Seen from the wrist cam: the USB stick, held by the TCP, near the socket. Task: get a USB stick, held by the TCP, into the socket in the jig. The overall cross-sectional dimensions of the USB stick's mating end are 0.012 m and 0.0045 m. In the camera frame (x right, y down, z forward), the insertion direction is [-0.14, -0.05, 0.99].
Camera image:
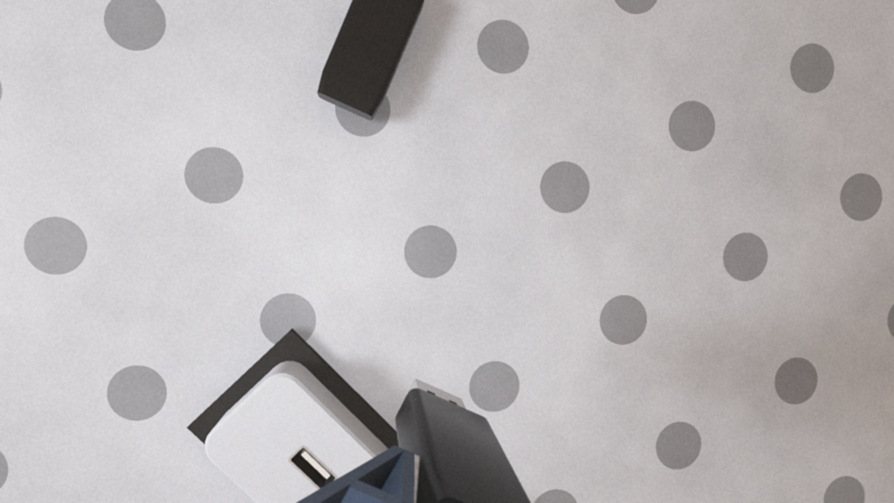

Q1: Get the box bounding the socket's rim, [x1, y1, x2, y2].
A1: [289, 446, 335, 490]
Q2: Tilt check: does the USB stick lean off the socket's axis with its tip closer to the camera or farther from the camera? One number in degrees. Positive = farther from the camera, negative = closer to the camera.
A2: -5
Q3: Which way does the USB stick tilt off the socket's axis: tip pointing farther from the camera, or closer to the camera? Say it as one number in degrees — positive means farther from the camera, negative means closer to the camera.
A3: -5
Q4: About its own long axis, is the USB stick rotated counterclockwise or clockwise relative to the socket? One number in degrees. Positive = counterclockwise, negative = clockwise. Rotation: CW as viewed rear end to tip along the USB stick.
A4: 20
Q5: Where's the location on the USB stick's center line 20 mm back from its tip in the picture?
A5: (448, 439)
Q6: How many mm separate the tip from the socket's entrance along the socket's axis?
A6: 27.1 mm
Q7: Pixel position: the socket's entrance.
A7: (313, 468)
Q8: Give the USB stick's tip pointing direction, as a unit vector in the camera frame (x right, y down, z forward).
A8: [-0.16, -0.13, 0.98]
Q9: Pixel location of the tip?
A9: (434, 397)
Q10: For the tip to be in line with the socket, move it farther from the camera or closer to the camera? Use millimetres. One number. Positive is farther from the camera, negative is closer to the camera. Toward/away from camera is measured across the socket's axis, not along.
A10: 27.9
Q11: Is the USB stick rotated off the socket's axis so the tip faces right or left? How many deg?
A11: 2° left
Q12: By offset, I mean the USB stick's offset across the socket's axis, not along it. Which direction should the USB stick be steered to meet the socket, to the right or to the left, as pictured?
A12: It should be steered to the left.
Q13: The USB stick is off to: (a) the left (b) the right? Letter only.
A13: b
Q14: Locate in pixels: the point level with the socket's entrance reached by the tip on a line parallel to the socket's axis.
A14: (423, 366)
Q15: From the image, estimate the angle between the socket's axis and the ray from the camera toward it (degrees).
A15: 25
